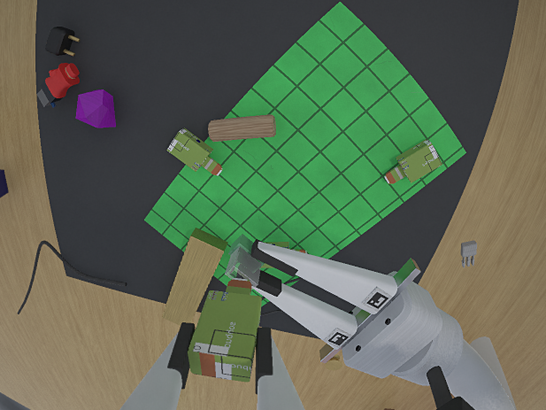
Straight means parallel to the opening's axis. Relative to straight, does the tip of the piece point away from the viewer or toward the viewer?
toward
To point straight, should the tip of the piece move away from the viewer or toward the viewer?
away
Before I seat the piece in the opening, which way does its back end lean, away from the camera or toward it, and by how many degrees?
Away from the camera, by 3 degrees.
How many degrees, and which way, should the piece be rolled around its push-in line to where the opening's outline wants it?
38° clockwise.
